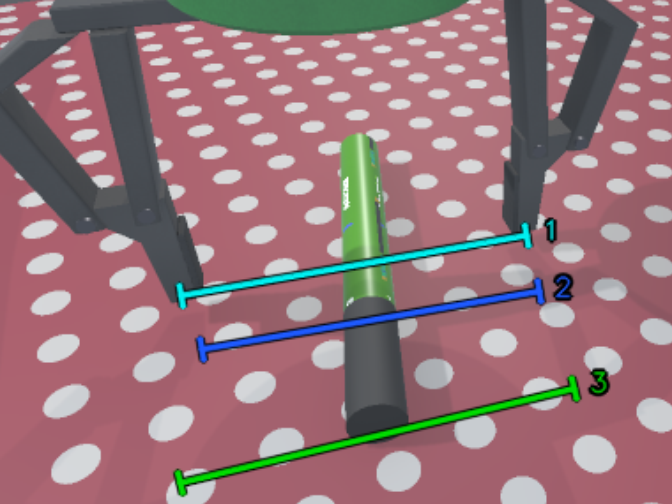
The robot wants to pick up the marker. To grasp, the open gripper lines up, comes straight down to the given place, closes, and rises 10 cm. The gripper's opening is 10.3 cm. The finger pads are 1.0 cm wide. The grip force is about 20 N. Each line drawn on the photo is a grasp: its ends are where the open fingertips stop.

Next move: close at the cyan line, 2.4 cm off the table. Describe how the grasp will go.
The fingers miss it, and close on air.
